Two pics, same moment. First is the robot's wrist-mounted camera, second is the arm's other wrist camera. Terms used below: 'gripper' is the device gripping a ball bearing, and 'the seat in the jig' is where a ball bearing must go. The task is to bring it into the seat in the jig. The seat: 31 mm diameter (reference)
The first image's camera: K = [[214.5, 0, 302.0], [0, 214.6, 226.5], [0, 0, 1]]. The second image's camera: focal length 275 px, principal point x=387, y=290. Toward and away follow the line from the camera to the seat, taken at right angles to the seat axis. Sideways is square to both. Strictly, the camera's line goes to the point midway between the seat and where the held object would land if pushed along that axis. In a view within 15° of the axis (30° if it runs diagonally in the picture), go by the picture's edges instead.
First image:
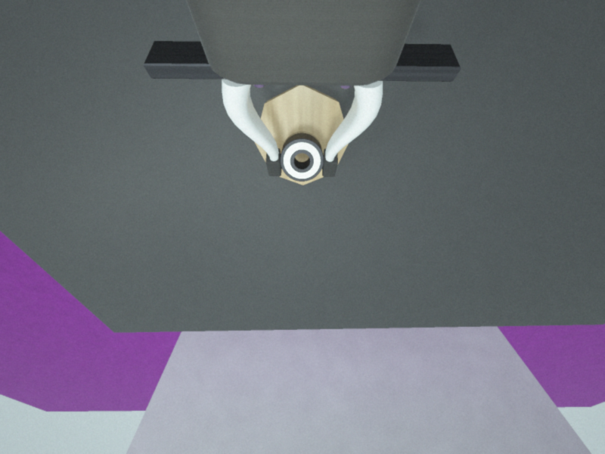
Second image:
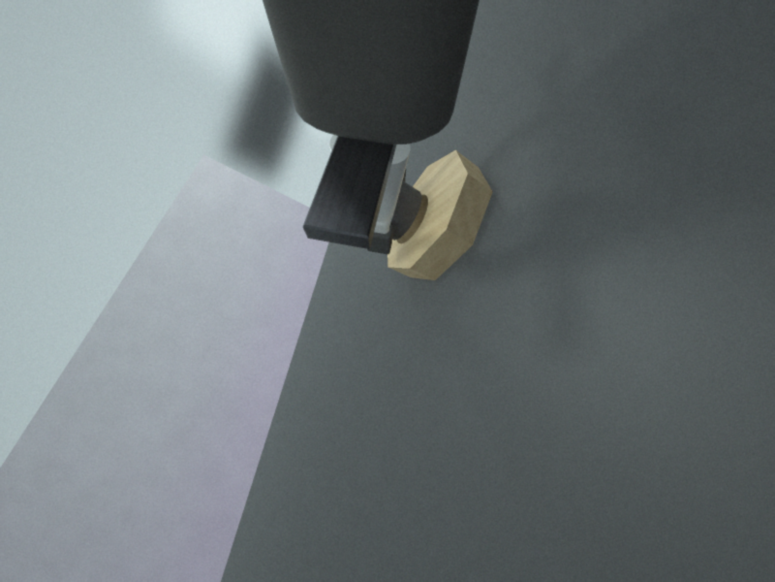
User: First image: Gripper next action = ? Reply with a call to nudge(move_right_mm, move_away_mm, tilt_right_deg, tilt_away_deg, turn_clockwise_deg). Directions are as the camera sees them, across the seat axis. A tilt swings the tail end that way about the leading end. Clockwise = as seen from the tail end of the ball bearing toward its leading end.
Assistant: nudge(0.0, 0.0, 0, 0, 0)
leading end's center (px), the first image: x=302, y=154
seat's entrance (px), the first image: x=302, y=152
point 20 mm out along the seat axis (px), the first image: x=301, y=161
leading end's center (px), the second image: x=405, y=215
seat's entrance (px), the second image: x=411, y=219
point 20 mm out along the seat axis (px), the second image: x=381, y=202
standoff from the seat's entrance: 4.4 mm
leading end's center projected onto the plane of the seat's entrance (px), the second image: x=411, y=219
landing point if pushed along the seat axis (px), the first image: x=302, y=152

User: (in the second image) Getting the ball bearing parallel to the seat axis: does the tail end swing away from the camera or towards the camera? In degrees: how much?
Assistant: 0°

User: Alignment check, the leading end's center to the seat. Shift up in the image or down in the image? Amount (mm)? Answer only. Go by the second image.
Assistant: 0.0 mm
